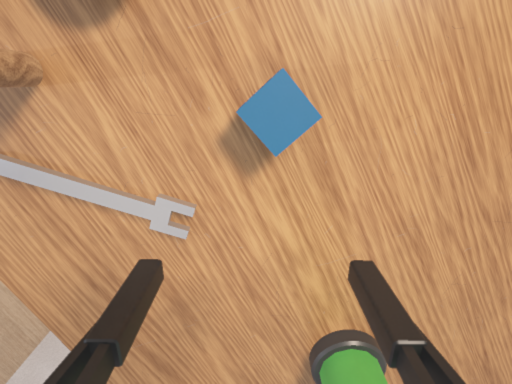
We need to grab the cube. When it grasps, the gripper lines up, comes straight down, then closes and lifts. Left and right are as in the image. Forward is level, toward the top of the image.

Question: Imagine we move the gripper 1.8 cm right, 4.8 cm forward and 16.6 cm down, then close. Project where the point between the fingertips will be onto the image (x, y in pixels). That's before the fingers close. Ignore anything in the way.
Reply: [276, 109]

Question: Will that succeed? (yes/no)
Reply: yes
